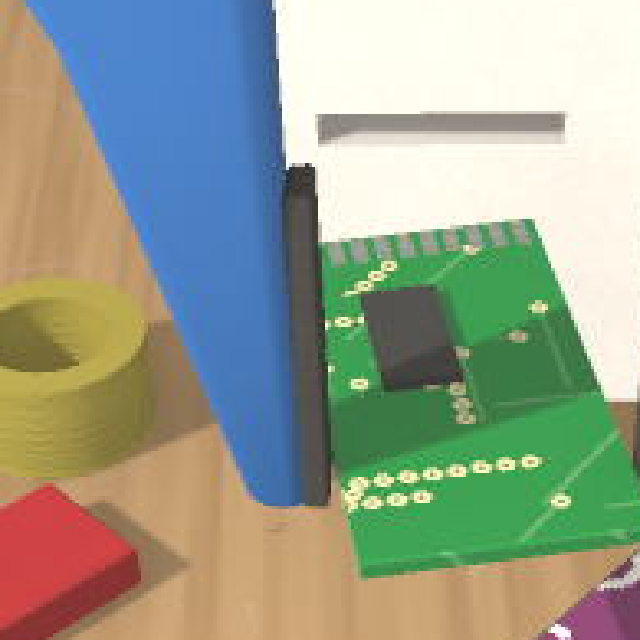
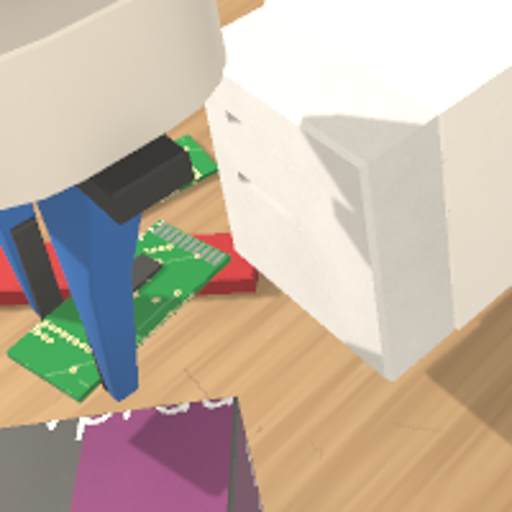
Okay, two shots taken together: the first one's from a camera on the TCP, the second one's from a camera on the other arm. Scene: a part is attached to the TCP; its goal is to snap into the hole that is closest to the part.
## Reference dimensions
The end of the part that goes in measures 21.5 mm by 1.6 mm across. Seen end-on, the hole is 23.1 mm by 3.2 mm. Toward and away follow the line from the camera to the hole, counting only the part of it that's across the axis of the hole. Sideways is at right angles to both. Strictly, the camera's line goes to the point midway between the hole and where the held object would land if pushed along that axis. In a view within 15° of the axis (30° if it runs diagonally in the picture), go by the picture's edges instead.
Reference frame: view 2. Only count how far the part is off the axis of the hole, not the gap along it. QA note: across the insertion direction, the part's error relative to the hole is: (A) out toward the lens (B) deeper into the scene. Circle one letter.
B

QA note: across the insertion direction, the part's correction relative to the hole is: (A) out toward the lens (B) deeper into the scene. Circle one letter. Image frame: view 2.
A

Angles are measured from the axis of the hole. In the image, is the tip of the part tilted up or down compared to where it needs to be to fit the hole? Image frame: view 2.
up

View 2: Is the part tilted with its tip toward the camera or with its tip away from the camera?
It's tilted 8° with its tip away from the camera.

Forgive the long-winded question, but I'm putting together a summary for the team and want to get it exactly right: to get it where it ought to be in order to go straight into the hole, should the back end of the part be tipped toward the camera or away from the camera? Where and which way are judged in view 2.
Away
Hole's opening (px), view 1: [440, 129]
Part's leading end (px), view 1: [410, 239]
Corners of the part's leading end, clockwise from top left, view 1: [287, 245], [531, 216], [531, 232], [288, 261]
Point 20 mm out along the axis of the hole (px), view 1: [435, 247]
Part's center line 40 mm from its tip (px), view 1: [502, 533]
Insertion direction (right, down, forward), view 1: [0.07, -0.72, 0.69]
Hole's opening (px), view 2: [268, 199]
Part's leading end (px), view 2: [195, 239]
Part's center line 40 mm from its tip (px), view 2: [51, 368]
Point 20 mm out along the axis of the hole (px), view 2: [195, 247]
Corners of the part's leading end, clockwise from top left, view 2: [160, 219], [230, 255], [231, 260], [161, 224]
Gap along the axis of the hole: 18.4 mm
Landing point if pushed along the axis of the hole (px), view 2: [262, 194]
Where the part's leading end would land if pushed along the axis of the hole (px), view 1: [416, 130]
